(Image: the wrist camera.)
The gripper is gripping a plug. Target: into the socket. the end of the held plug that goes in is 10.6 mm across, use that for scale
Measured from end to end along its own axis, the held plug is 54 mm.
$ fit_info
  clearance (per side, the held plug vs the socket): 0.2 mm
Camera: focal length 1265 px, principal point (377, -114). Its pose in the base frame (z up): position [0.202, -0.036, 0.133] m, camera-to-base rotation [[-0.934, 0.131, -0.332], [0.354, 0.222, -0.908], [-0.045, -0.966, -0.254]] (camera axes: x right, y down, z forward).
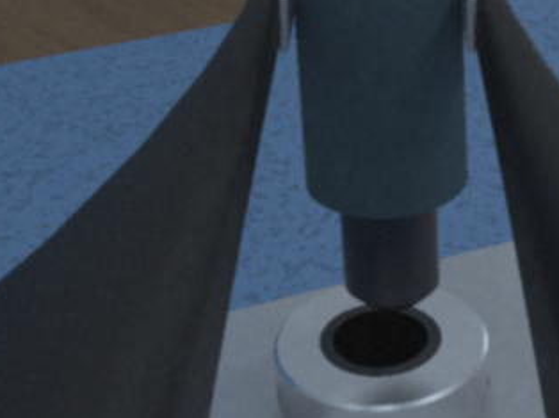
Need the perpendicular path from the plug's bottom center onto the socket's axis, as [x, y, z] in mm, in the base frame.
[0.9, -2.4, 0.0]
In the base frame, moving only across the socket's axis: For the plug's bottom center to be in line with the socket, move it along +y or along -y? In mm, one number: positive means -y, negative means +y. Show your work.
Move right ≈ -1.6 mm, along [-0.94, 0.33, 0.00]
Move farther from the camera ≈ 2.0 mm, along [-0.33, -0.94, 0.00]
y: -1.6 × 0.33 + 2.0 × -0.94 = -2.4 mm
Answer: 2.4
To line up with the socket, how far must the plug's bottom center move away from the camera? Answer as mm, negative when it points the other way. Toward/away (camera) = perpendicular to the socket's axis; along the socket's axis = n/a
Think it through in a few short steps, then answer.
Bottom at (392, 291), socket at (380, 338)
Gap along the axis ≈ 7.2 mm
Pushed straight in, it lands at (395, 348)
Its miss has a component of 10.5 px closer to the camera
Scale that way ≈ 5.33 px/mm
Offset = 10.5 / 5.33 = 2.0 mm
Answer: 2.0
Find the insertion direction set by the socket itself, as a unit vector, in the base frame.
[0.00, 0.00, -1.00]
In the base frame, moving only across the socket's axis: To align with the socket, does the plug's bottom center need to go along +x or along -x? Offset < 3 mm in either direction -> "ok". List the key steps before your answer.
Move right ≈ -1.6 mm, along [-0.94, 0.33, 0.00]
Move farther from the camera ≈ 2.0 mm, along [-0.33, -0.94, 0.00]
x: -1.6 × -0.94 + 2.0 × -0.33 = 0.8 mm
Answer: ok
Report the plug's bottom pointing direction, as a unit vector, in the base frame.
[0.00, 0.00, -1.00]
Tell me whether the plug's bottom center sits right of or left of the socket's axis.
Right
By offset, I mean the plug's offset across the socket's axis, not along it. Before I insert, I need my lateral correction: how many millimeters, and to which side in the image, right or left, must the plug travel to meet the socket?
1.6 mm, left
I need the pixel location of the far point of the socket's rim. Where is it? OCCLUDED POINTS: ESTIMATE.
(379, 310)
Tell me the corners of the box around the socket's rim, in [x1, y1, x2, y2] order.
[332, 310, 428, 368]
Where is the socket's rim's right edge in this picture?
(428, 335)
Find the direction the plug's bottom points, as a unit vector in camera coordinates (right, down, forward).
[0.05, 0.97, 0.25]
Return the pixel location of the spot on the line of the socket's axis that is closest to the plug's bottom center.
(377, 282)
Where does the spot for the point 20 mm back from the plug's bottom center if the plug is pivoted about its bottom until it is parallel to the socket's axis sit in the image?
(384, 126)
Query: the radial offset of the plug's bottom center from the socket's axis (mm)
2.6
